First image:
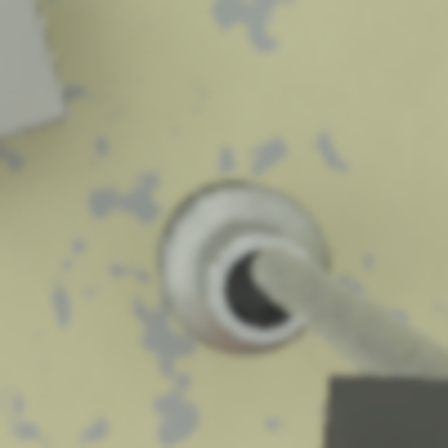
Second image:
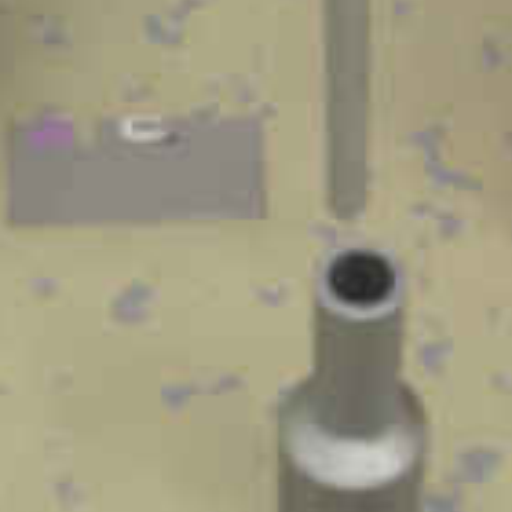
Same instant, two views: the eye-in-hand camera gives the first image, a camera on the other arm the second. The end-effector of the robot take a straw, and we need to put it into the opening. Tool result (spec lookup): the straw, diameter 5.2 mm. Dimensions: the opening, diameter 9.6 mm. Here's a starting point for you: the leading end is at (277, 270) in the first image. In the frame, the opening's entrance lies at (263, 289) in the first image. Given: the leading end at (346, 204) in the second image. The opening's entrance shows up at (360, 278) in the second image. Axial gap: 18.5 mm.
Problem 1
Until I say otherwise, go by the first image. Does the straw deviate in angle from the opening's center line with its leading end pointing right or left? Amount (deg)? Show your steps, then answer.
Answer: Leading end at (277, 270)
50 mm back along its center line: (351, 324)
If it were straight, that would be at (318, 306)
The difference has a component of 32.9 px right
At about 11.73 px/mm, that's 32.9 / 11.73 = 2.8 mm
Its rear end leans asin(2.8 / 50) = 3° that way, so its leading end points left
Answer: left, 3°

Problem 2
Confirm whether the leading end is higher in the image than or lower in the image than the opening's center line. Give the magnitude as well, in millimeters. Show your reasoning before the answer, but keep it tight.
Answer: Leading end at (277, 270), opening at (263, 289)
Gap along the axis ≈ 18.5 mm
Pushed straight in, it lands at (265, 260)
Its miss has a component of 29.1 px up in the image
Scale that way ≈ 8.61 px/mm
Offset = 29.1 / 8.61 = 3.4 mm
Answer: higher, 3.4 mm

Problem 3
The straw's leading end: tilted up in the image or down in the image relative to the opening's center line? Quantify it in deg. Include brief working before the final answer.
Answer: Leading end at (277, 270)
50 mm back along its center line: (351, 324)
If it were straight, that would be at (318, 306)
The difference has a component of 18.4 px down in the image
At about 11.86 px/mm, that's 18.4 / 11.86 = 1.6 mm
Its rear end leans asin(1.6 / 50) = 2° that way, so its leading end points up in the image
Answer: up, 2°
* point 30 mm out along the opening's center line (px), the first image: (282, 309)
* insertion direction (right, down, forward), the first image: [0.00, 0.09, 1.00]
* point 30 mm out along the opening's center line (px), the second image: (368, 130)
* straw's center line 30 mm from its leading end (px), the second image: (346, 27)
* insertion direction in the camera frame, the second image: [-0.03, 0.54, 0.84]
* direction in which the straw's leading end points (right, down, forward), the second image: [-0.01, 0.59, 0.81]
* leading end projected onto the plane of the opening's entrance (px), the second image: (343, 291)
